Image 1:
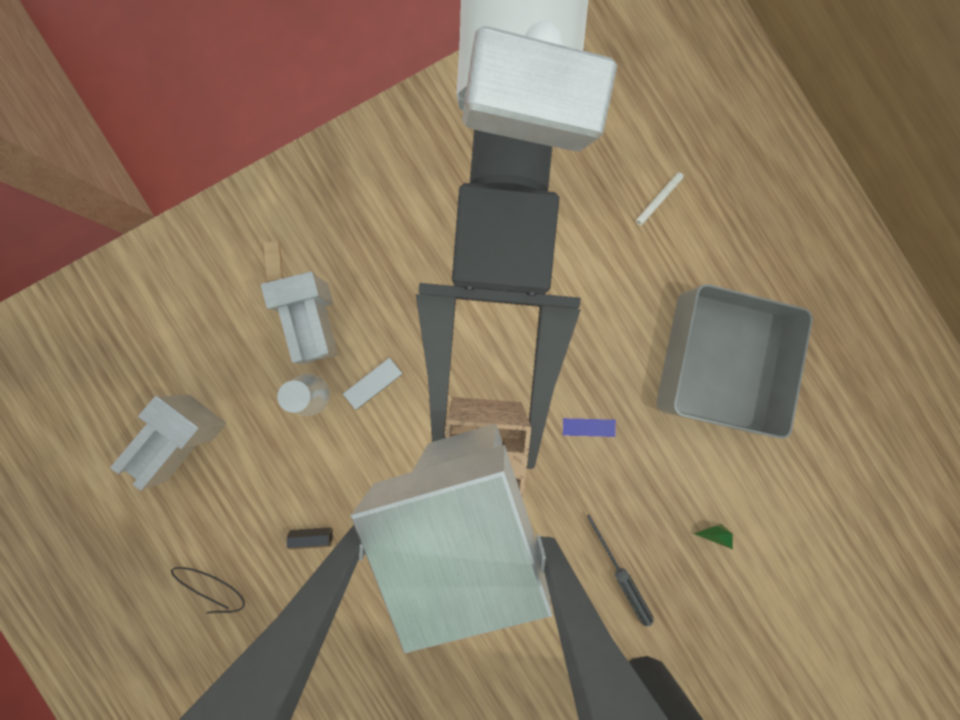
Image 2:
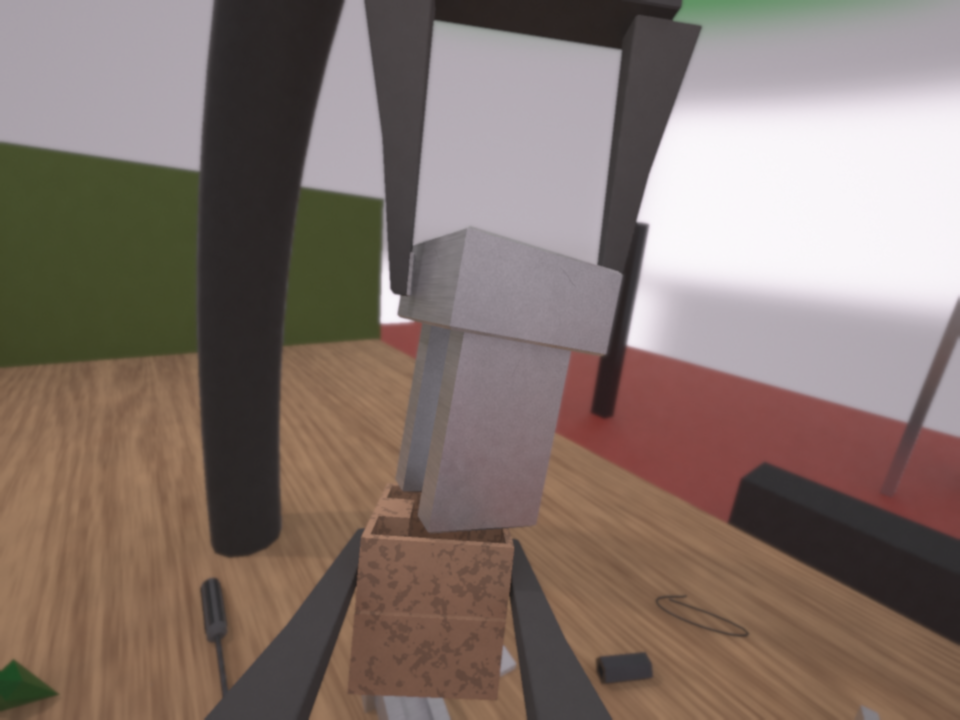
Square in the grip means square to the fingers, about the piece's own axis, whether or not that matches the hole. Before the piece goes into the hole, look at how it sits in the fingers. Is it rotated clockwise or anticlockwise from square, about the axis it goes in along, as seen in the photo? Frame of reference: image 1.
It's rotated anticlockwise from square.
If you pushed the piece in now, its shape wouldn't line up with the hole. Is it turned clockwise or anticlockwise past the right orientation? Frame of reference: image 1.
It's turned anticlockwise past it.
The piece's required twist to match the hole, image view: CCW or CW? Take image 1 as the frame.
CW
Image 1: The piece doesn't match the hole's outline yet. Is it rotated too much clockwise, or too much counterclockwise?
It's rotated too much counterclockwise.
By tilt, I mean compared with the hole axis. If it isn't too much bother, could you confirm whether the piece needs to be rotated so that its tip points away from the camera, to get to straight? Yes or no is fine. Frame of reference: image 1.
No
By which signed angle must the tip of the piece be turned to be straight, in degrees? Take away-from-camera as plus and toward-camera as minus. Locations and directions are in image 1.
-2°
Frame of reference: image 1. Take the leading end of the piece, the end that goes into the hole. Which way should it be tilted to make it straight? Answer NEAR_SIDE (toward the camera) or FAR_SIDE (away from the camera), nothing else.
NEAR_SIDE
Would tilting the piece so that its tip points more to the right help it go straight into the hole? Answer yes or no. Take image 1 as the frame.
no
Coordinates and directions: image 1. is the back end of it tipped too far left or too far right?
left
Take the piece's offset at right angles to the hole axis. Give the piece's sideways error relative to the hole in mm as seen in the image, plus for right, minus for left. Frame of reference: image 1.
-6.7 mm
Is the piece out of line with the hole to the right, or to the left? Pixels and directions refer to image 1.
left
